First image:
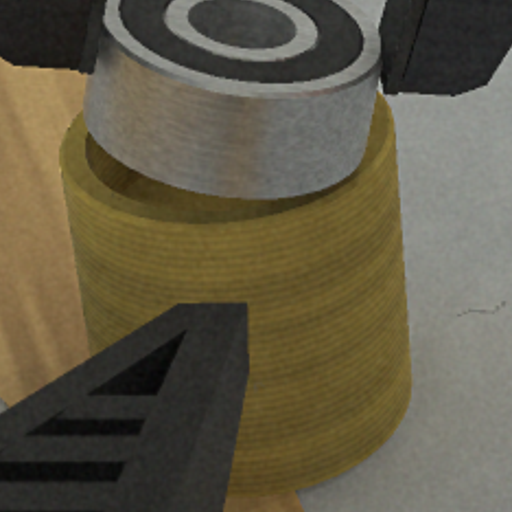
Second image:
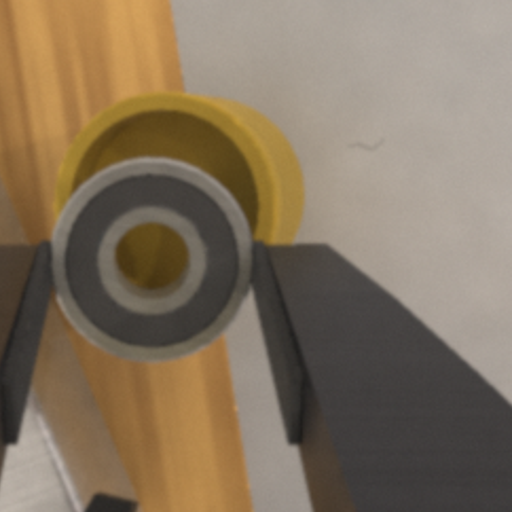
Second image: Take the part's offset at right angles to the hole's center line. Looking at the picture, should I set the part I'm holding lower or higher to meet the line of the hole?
higher
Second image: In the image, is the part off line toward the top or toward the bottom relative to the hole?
Toward the bottom
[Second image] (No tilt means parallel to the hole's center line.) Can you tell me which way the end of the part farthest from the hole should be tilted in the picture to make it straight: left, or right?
Left
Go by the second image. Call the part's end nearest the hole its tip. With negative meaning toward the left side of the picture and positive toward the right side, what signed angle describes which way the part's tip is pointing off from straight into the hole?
-14°
